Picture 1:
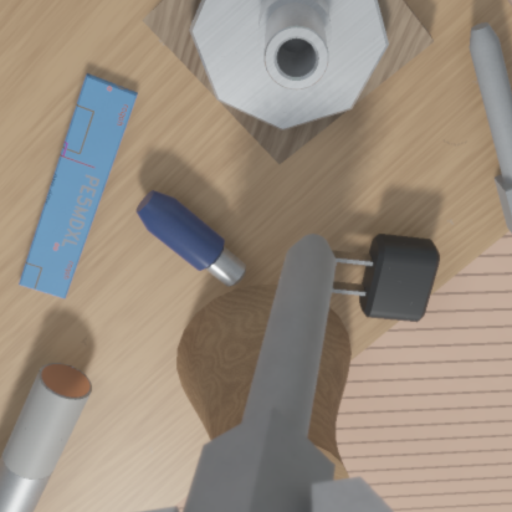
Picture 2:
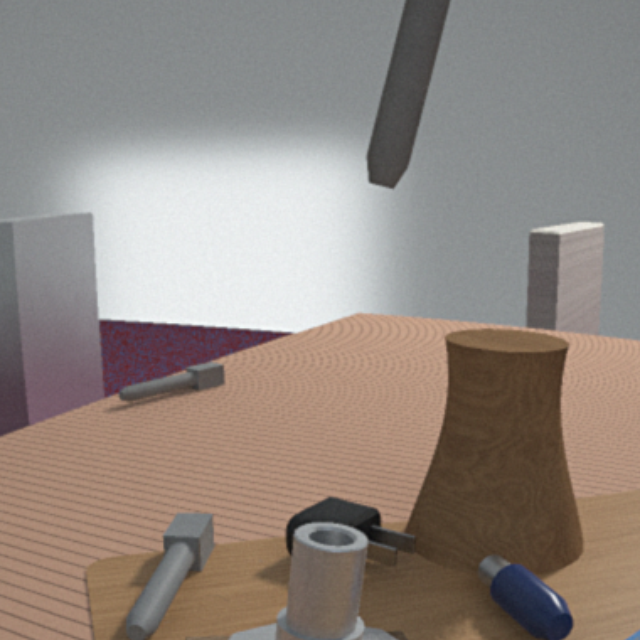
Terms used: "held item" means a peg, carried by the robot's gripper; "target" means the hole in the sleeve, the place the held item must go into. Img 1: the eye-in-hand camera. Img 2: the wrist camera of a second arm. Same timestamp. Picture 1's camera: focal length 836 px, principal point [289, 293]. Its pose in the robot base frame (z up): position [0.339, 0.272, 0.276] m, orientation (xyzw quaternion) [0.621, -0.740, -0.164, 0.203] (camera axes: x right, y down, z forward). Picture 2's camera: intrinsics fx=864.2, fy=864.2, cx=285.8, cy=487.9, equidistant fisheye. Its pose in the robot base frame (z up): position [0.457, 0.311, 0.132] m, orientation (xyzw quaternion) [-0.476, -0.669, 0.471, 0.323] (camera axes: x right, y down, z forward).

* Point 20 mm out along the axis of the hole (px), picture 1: [297, 85]
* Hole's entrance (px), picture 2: [331, 535]

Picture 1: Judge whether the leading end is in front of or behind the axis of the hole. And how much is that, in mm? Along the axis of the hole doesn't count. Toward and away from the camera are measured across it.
11 mm behind
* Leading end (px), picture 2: [381, 186]
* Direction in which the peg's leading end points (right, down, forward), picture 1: [0.14, -0.56, 0.82]
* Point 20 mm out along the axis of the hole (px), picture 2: [341, 454]
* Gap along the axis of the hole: 81 mm
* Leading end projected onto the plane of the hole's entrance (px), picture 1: [303, 96]

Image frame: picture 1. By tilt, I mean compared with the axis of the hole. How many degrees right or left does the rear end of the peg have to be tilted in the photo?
8° right.

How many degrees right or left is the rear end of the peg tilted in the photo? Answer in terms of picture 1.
8° left.
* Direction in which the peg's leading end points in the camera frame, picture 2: [-0.23, 0.90, 0.37]
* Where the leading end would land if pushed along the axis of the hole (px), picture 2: [342, 521]
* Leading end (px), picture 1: [313, 246]
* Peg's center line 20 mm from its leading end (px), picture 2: [402, 102]
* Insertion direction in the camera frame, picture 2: [-0.09, 0.94, 0.32]
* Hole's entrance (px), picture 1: [296, 58]

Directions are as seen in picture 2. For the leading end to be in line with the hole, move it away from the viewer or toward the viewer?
Toward

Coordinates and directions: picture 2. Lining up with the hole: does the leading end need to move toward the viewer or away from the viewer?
Toward

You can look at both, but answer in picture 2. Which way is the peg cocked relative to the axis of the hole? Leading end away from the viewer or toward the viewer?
Away

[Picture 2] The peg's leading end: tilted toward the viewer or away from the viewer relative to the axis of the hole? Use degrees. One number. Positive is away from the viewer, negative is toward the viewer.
3
